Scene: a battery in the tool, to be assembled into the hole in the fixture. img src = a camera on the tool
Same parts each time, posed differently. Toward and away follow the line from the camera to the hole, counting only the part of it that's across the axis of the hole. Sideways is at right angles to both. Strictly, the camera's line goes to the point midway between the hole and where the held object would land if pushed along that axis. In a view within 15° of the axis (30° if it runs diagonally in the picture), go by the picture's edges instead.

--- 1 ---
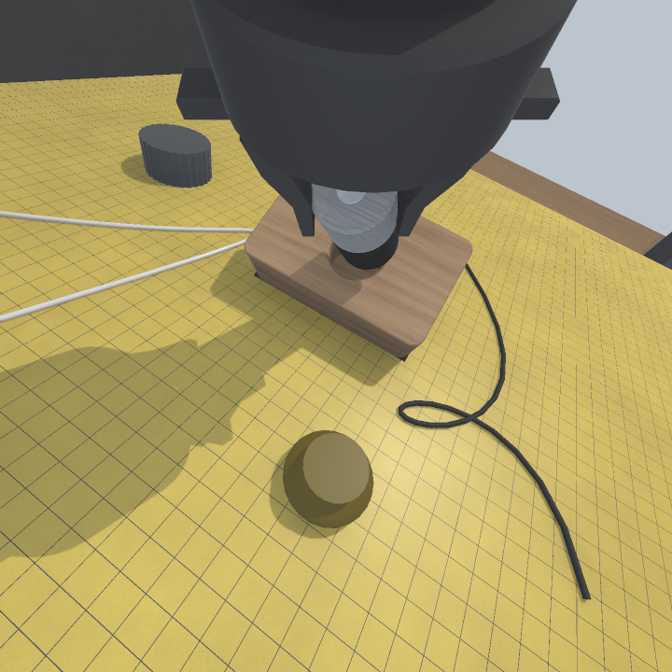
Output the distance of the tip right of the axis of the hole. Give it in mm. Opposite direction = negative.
5.4
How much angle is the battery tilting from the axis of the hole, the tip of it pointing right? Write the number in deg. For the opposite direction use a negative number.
10
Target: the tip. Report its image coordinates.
(368, 240)
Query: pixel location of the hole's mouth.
(356, 252)
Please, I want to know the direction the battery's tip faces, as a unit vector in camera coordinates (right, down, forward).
[0.21, -0.01, 0.98]
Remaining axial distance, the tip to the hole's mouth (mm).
12.9 mm

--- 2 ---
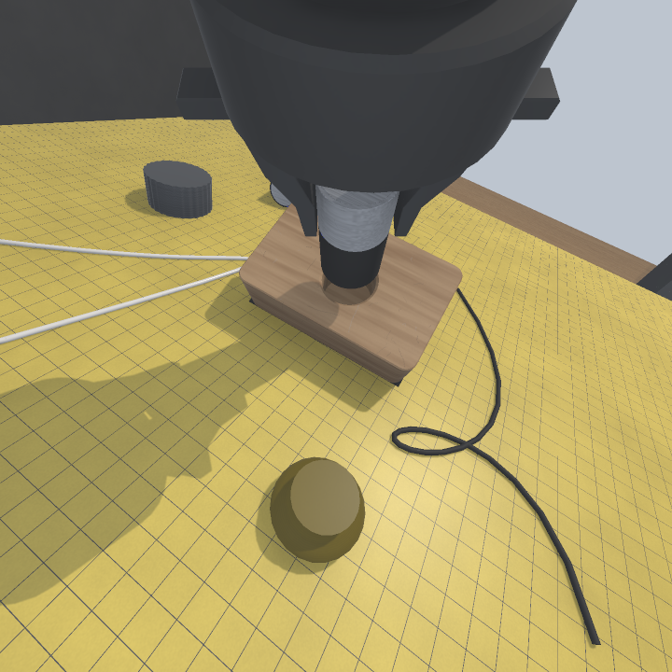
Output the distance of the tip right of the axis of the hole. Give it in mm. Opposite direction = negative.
0.0
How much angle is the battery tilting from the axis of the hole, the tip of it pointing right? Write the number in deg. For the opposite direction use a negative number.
0
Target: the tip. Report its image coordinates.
(350, 262)
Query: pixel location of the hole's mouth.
(349, 279)
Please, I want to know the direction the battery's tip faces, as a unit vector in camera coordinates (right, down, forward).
[0.00, 0.31, 0.95]
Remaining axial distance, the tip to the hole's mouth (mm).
18.3 mm

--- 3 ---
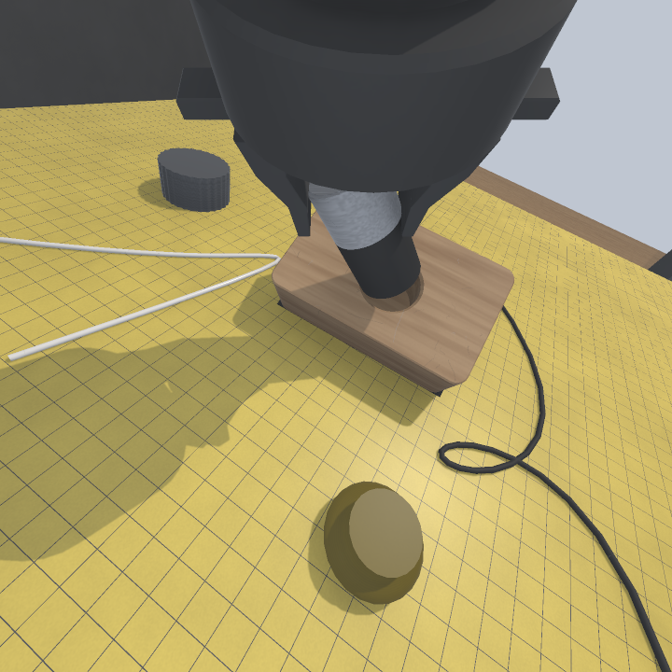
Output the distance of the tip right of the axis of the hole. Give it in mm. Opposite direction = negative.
-2.6
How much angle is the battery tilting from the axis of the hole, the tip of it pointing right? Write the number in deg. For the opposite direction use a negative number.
31
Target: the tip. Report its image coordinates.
(389, 274)
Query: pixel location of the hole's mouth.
(391, 282)
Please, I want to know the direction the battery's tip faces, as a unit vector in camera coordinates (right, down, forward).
[0.43, 0.51, 0.74]
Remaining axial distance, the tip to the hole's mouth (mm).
10.5 mm

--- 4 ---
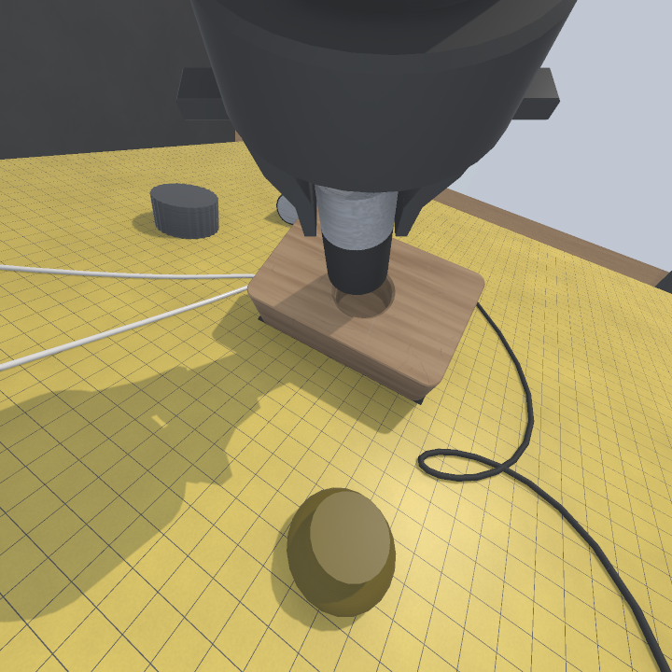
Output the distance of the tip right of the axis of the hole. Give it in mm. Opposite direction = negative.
-4.1
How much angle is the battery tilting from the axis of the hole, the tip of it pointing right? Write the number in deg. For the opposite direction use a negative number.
3
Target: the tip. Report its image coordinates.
(357, 270)
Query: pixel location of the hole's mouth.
(363, 290)
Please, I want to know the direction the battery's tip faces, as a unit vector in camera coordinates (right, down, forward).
[0.07, 0.42, 0.90]
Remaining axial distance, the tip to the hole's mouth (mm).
10.9 mm

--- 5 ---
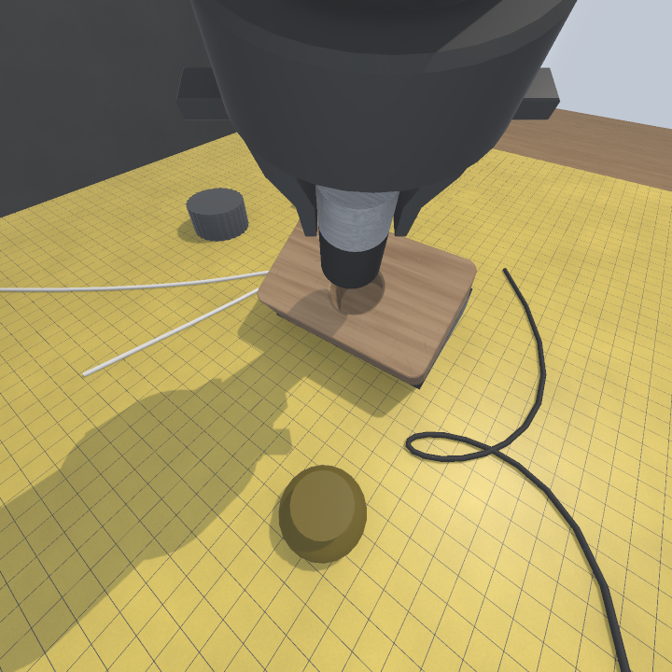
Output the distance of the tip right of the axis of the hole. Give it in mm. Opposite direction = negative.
4.0
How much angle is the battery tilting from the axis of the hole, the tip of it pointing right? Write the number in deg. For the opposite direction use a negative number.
-16
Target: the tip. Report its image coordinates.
(350, 262)
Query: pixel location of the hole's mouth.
(355, 288)
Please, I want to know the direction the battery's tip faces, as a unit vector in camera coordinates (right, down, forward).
[0.00, 0.31, 0.95]
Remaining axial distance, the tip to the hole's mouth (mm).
22.0 mm

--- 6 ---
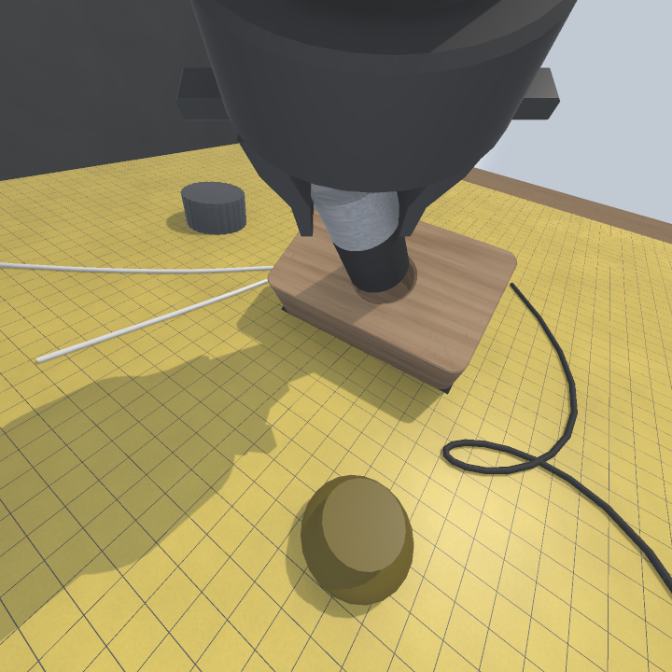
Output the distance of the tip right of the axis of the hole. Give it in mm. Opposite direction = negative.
-2.8
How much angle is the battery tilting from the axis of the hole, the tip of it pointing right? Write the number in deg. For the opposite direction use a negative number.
10
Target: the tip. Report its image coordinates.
(378, 266)
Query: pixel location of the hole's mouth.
(383, 275)
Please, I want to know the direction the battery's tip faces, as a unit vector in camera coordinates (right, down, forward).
[0.31, 0.39, 0.87]
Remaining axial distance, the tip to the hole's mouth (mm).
4.6 mm

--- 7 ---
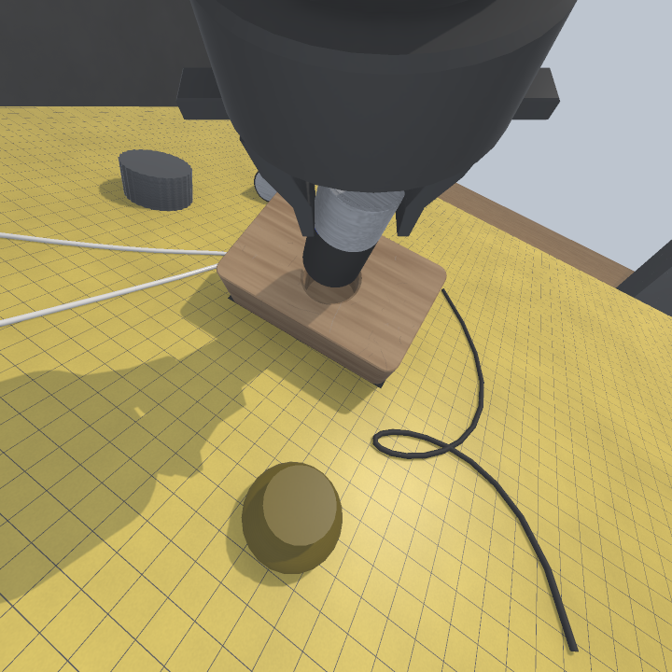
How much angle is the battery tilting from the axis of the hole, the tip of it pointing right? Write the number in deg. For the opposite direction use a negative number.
-10
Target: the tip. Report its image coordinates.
(332, 260)
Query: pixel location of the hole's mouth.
(331, 276)
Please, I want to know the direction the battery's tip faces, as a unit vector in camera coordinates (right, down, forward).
[-0.21, 0.29, 0.93]
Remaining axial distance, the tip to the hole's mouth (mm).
13.4 mm

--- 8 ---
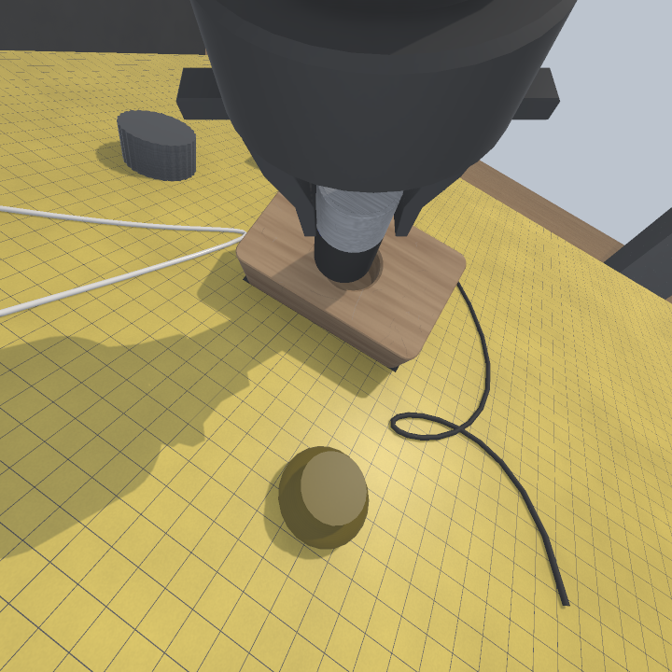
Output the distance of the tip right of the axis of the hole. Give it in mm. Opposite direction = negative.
-6.2
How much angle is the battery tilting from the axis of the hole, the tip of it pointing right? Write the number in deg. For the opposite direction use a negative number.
0
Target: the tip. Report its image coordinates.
(343, 255)
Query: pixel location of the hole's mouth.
(352, 262)
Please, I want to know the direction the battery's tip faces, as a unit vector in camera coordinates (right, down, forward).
[-0.08, 0.20, 0.98]
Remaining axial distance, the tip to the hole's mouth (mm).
8.8 mm
